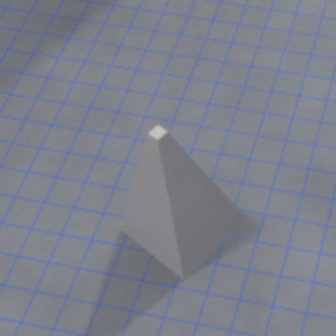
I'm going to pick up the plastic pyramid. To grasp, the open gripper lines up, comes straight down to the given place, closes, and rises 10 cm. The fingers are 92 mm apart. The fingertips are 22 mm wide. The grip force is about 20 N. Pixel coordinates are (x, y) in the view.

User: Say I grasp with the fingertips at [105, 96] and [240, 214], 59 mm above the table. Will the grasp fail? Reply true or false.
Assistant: false
